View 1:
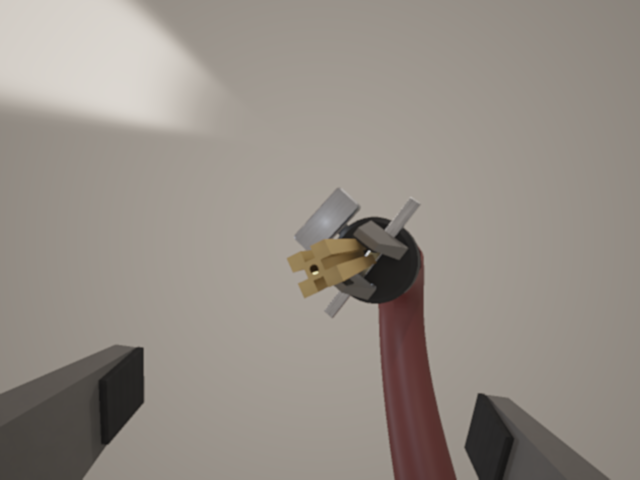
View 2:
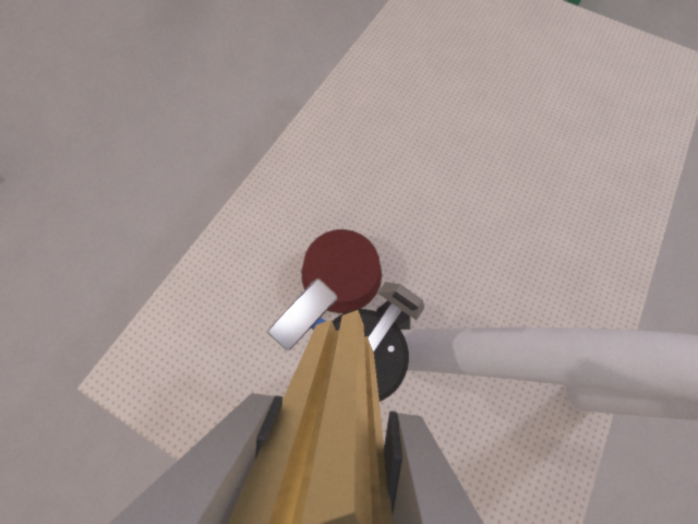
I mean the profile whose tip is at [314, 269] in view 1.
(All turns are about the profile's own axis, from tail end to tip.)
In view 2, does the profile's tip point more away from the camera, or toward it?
Away
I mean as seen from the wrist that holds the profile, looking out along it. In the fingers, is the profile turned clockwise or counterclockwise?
Counterclockwise
